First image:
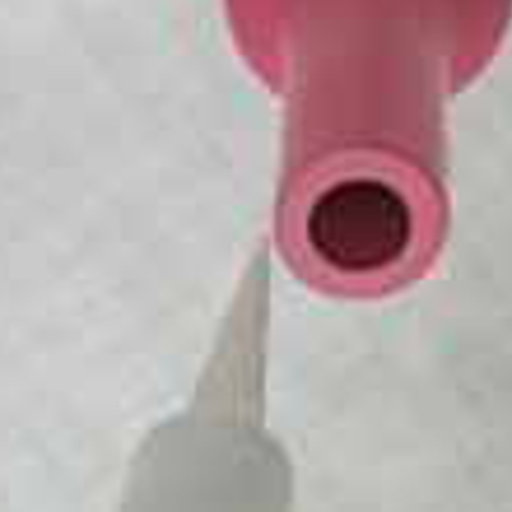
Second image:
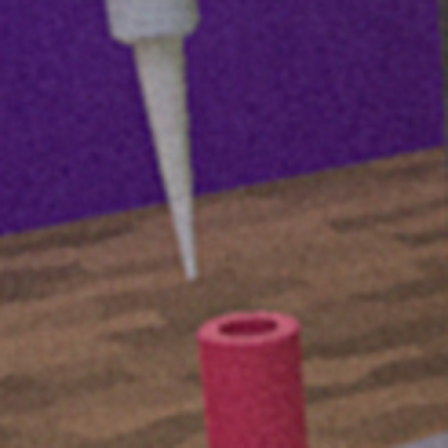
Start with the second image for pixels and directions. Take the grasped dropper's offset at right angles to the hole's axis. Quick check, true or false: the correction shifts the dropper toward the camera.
True

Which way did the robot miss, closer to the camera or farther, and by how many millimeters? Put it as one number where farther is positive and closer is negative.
+3 mm

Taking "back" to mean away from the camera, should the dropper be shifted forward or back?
forward

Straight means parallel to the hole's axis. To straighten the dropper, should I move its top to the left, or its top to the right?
Top to the right

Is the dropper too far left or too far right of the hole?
left
